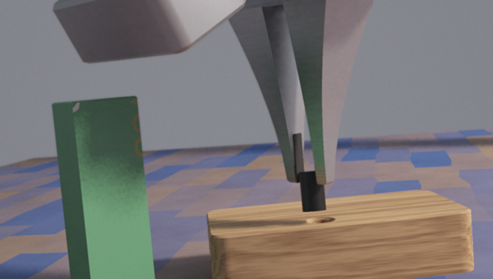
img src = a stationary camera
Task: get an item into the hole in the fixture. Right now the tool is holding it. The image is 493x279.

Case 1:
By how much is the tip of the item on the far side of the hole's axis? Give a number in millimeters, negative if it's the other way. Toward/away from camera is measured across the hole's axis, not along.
-3.7
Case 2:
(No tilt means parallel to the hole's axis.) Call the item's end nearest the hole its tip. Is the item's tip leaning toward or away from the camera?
It's leaning toward the camera.
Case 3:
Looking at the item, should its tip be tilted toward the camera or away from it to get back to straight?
away
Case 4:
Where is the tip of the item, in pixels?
[314, 210]
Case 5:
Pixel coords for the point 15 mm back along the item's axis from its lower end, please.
[311, 172]
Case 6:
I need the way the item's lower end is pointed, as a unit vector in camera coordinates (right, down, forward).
[0.09, 1.00, -0.03]
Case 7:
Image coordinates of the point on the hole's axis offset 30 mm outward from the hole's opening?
[315, 145]
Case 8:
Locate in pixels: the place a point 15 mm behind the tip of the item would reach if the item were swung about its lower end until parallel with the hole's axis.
[311, 173]
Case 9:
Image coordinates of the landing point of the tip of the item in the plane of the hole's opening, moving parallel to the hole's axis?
[315, 222]
